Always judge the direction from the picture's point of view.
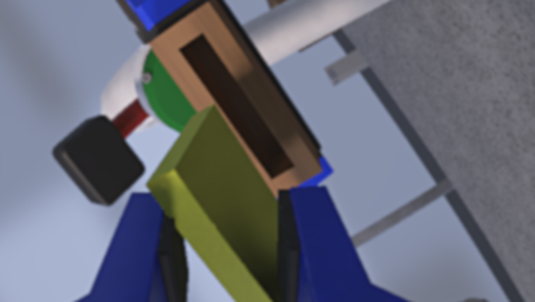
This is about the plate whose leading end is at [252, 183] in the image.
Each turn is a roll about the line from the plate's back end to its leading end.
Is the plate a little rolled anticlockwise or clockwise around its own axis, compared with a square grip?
anticlockwise
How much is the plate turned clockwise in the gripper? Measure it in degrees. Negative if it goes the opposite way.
-30
